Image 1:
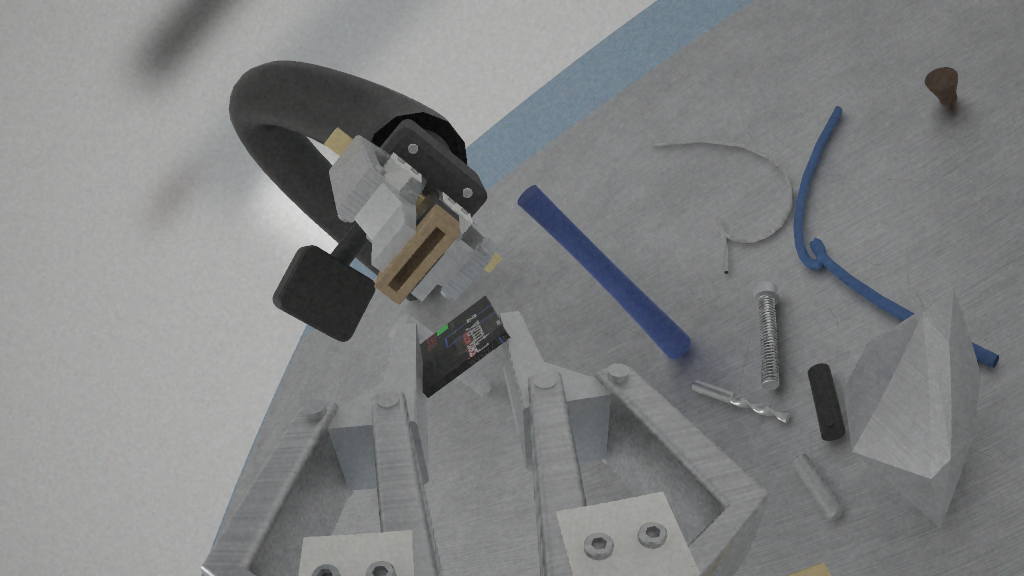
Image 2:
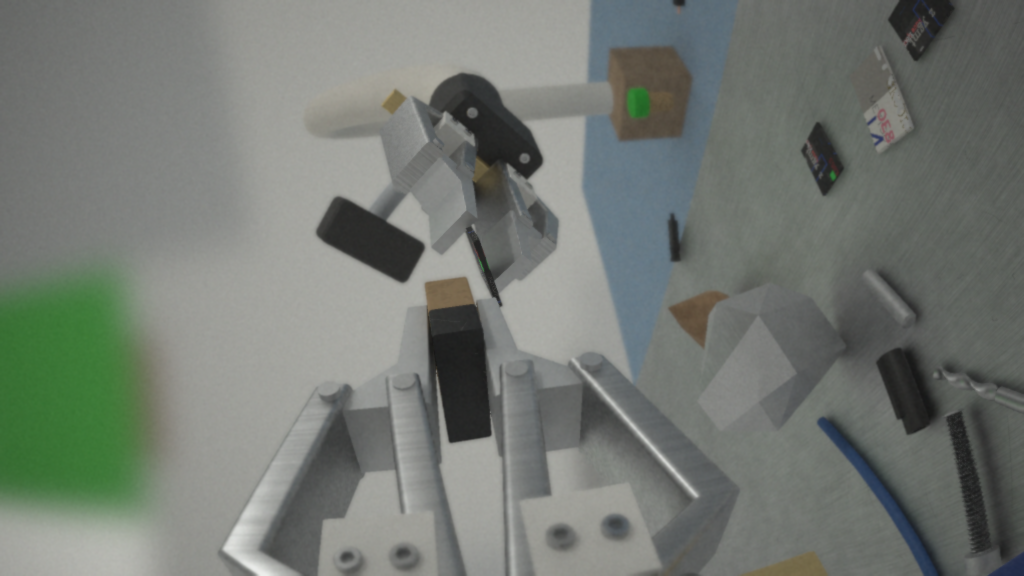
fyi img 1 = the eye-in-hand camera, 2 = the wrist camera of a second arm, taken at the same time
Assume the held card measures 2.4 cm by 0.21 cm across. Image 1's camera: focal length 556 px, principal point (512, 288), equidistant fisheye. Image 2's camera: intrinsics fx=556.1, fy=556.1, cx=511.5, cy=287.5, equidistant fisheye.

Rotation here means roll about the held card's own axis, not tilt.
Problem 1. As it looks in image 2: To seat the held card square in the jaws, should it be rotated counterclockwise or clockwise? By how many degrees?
counterclockwise, 30°
